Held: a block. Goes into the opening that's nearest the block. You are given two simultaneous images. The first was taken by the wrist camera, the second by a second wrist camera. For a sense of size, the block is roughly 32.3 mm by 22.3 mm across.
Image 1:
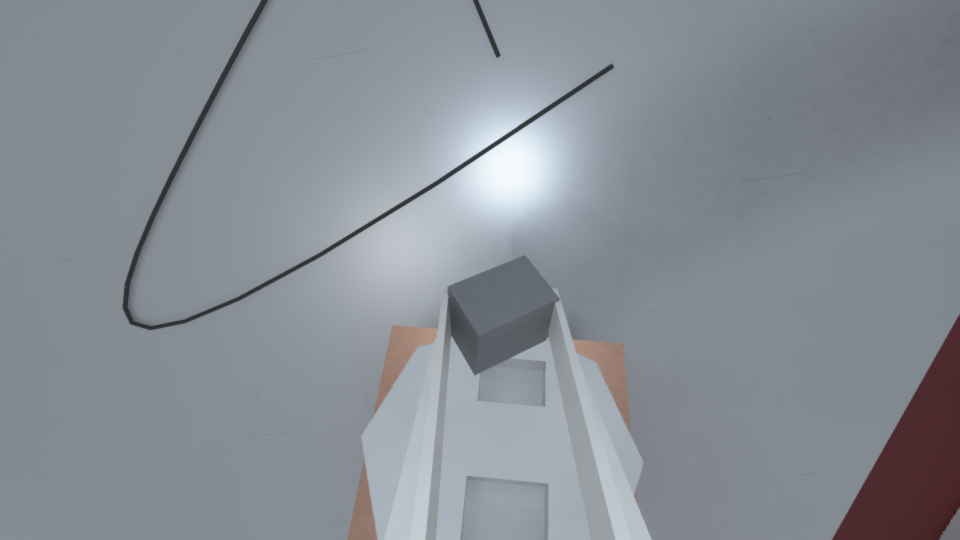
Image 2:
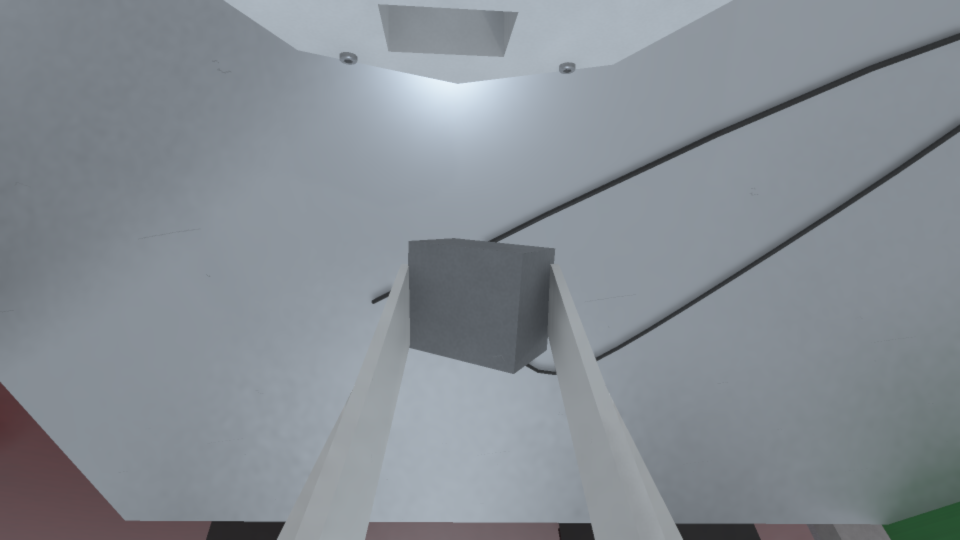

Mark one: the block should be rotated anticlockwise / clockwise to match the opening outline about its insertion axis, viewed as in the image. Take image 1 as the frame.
clockwise
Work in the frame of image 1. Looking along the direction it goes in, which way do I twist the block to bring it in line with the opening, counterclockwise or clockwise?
Twist it 34° clockwise.
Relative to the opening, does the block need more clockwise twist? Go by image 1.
Yes.
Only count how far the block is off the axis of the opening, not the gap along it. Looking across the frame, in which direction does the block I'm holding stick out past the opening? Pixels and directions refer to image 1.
To the left.
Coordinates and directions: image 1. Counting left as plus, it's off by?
9.3 mm
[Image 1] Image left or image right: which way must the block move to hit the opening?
Image right
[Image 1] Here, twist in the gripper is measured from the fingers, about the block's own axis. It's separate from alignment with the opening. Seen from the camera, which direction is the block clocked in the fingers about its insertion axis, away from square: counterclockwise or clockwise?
counterclockwise
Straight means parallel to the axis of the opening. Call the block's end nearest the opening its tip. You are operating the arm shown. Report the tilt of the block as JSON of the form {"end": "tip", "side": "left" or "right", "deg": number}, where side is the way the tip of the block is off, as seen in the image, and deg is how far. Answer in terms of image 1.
{"end": "tip", "side": "left", "deg": 2}
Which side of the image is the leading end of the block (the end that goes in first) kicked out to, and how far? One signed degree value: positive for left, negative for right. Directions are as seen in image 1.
2°
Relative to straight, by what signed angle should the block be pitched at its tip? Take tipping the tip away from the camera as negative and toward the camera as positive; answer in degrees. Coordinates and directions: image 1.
-8°
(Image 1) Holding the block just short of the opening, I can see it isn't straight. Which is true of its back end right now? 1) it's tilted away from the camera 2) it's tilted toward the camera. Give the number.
1
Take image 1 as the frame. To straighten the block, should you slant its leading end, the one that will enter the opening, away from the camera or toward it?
away
